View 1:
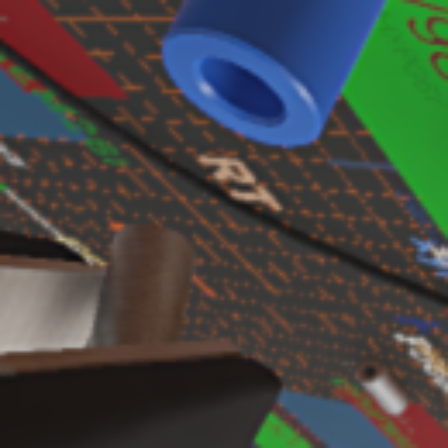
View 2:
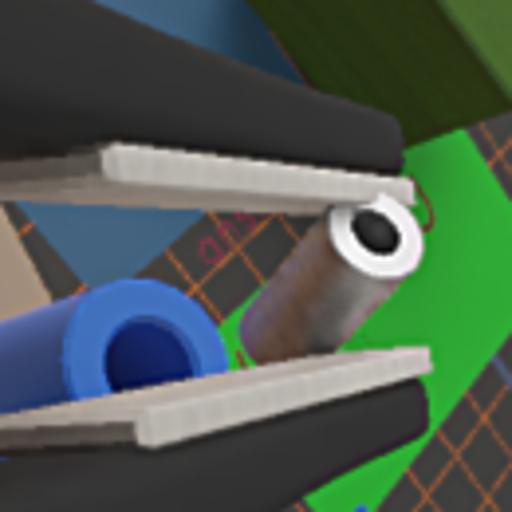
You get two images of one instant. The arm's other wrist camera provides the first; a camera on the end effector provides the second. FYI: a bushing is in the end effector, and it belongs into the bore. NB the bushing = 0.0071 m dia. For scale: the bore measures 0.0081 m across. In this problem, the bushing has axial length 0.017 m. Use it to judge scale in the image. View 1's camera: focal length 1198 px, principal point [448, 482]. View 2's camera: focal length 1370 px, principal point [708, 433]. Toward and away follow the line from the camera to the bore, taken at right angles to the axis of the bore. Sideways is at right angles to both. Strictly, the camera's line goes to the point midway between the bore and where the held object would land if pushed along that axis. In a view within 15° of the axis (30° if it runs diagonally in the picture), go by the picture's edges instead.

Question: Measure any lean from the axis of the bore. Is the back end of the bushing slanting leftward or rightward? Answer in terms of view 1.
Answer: It slants rightward.

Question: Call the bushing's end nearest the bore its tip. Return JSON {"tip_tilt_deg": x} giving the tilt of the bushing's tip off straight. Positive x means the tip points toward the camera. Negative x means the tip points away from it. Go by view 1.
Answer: {"tip_tilt_deg": -17}

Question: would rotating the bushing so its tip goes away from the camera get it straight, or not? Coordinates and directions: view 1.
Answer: no

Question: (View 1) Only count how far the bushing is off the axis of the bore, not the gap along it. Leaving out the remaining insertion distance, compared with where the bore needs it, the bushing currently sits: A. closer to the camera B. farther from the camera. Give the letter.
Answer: B

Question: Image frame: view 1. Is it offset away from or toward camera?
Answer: Away
